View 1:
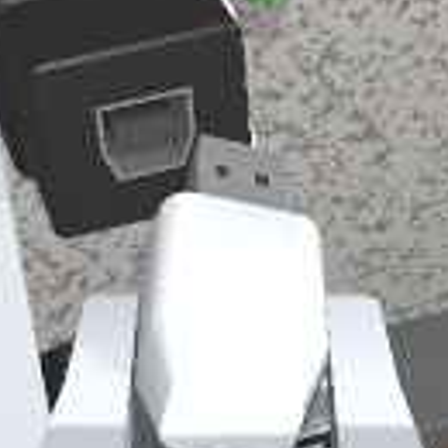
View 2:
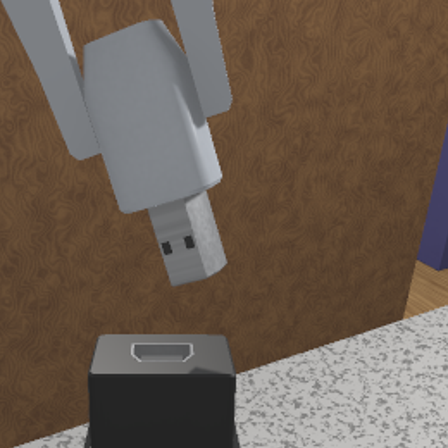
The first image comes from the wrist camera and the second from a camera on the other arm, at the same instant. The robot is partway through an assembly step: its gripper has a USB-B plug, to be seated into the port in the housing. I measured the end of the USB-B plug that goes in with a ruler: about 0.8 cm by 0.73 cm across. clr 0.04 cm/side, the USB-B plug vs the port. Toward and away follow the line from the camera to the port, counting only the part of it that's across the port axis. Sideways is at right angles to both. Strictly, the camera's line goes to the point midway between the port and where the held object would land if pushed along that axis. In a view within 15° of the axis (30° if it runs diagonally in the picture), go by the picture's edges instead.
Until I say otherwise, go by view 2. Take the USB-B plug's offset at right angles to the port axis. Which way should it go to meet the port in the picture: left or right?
Left
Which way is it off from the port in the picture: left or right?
Right
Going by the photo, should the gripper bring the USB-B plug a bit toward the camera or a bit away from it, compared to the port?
A bit toward the camera, 1.4 mm.
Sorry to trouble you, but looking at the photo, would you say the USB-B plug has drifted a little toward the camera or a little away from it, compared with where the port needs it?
away
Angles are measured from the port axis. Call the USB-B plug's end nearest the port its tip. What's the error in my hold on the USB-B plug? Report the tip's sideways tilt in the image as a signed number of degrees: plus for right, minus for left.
18°
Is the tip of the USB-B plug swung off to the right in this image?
Yes.
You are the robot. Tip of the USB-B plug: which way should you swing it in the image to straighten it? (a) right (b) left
b
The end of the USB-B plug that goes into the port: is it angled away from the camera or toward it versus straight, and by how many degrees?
Toward the camera, 2°
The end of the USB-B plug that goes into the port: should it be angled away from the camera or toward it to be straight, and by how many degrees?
Away from the camera, 2°
